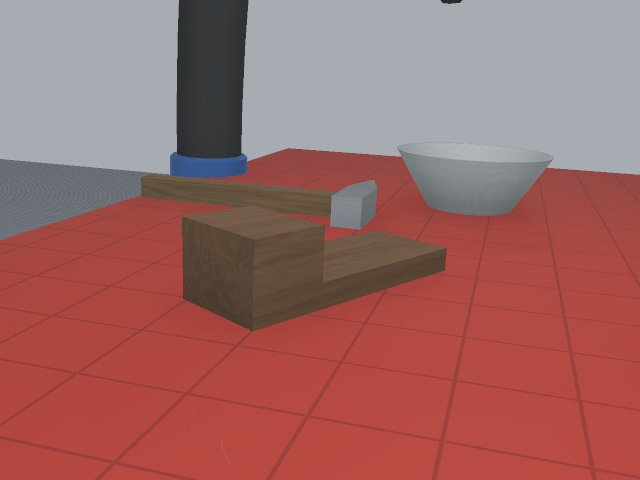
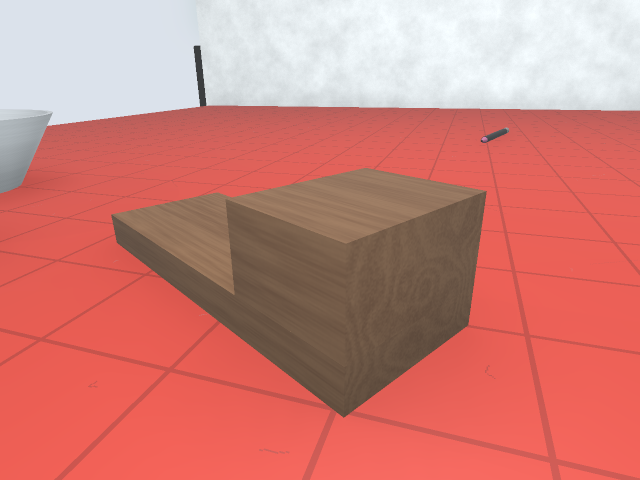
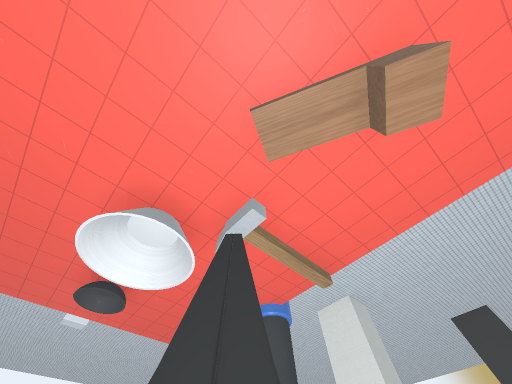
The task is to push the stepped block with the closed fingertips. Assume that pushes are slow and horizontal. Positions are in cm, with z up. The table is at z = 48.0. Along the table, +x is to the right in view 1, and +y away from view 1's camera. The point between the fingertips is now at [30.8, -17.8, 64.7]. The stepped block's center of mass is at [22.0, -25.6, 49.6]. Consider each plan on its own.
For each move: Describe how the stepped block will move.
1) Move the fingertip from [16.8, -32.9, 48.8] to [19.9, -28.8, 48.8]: It slides along with almost no turn.
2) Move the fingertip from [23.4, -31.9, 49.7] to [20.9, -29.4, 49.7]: It slides, and turns clockwise by about 10° (seen from above).
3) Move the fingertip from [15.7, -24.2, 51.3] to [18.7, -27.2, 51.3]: It slides, and turns counterclockwise by about 15° (seen from above).
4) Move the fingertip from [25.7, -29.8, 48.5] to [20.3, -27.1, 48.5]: It slides, and turns clockwise by about 30° (seen from above).
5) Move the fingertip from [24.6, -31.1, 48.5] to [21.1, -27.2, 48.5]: It slides, and turns clockwise by about 20° (seen from above).
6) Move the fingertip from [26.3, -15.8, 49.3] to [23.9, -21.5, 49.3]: It slides, and turns clockwise by about 15° (seen from above).
